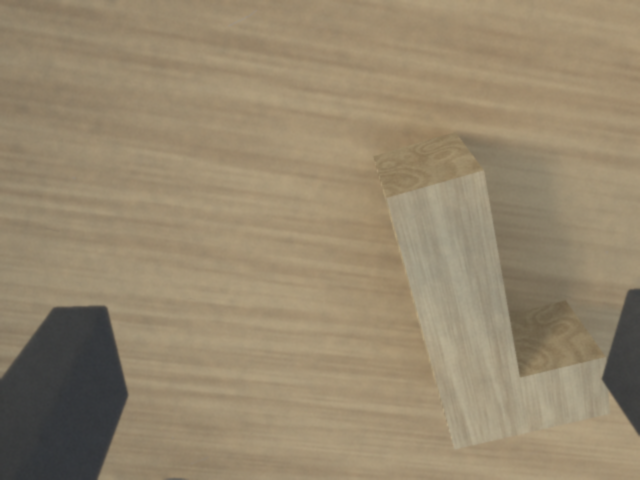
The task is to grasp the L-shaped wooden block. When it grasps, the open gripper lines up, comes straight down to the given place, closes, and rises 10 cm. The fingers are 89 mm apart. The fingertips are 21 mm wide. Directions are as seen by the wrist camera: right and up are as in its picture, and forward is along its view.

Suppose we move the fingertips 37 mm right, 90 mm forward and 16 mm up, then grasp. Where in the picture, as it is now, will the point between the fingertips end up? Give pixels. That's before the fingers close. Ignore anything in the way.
(455, 248)

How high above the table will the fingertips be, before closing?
12 mm

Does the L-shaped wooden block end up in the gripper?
Yes
